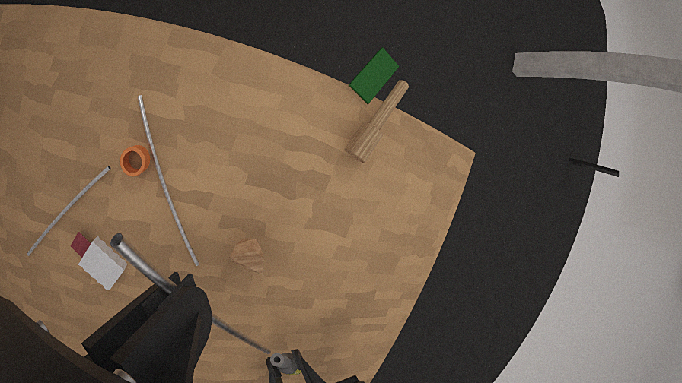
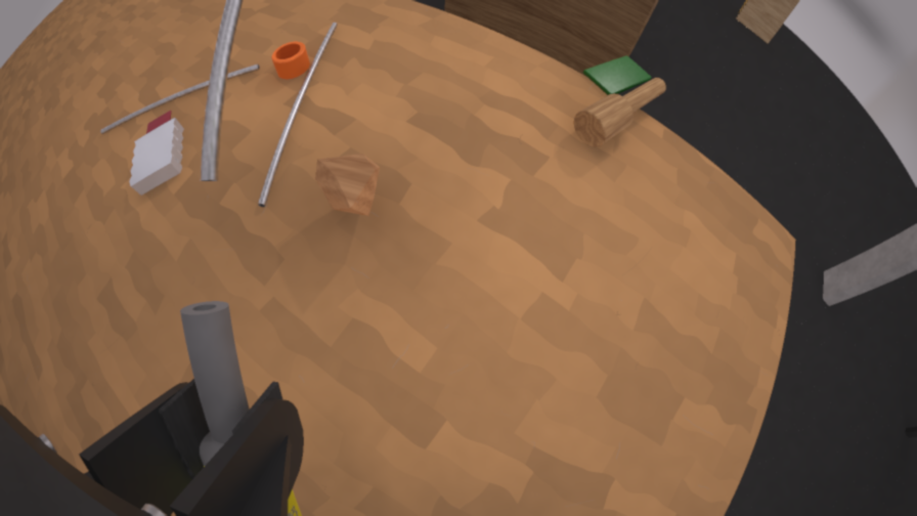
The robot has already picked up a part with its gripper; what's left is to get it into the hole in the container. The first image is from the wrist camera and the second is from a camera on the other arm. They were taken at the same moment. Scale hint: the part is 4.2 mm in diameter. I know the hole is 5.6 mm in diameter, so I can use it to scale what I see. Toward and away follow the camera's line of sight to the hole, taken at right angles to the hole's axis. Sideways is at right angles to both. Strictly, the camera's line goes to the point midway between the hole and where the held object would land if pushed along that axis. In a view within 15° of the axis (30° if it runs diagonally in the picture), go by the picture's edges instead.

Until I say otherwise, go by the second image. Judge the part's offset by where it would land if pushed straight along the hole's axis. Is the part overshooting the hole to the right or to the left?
right

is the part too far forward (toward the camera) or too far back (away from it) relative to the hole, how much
too far back, 1.4 mm

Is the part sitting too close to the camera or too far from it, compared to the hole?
Too far
